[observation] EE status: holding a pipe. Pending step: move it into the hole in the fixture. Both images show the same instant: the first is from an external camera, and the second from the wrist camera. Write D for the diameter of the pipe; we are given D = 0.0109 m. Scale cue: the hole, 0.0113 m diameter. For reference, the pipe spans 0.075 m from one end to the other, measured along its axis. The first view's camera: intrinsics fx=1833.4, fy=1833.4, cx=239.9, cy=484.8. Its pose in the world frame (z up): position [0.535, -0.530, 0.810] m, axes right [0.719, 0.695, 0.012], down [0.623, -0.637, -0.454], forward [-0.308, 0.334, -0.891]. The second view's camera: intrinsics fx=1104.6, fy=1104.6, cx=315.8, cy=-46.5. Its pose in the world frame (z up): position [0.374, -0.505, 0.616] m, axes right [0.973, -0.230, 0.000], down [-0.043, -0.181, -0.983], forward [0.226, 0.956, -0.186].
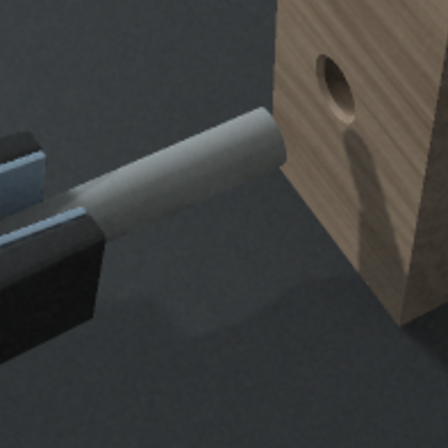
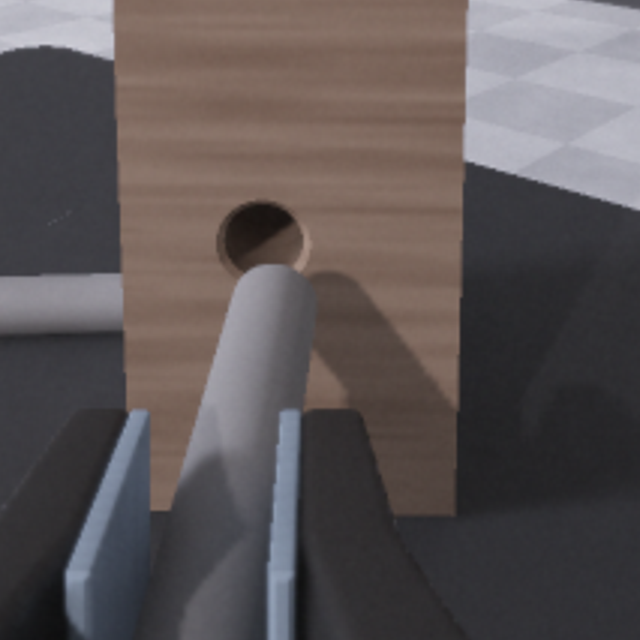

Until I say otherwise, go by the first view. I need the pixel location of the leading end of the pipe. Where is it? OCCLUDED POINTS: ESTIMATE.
(271, 136)
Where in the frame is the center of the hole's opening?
(335, 89)
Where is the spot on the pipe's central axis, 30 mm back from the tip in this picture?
(122, 201)
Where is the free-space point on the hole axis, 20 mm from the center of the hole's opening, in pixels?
(240, 134)
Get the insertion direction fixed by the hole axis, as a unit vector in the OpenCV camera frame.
[0.86, -0.46, 0.24]
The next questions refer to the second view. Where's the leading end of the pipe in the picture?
(274, 303)
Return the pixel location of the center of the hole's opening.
(263, 244)
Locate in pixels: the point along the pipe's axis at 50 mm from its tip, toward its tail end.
(211, 602)
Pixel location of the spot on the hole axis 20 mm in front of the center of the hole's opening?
(251, 316)
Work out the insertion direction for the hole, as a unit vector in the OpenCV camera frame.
[0.03, -0.19, 0.98]
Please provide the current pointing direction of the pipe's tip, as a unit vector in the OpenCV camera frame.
[0.07, -0.19, 0.98]
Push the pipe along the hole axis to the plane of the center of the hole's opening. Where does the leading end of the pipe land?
(281, 250)
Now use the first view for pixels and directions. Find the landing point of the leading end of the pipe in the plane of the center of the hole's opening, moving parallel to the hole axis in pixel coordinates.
(342, 102)
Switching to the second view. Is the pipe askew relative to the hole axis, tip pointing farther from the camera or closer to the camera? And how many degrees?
0°
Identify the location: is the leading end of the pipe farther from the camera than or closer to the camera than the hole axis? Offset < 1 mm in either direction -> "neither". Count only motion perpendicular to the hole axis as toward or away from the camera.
neither
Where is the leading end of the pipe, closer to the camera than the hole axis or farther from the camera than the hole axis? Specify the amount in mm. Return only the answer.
0 mm
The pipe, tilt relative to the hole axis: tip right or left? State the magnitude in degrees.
Right, 2°
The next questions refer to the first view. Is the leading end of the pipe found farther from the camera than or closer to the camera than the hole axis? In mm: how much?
Closer, 1 mm
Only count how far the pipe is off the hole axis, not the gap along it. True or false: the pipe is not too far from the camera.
True
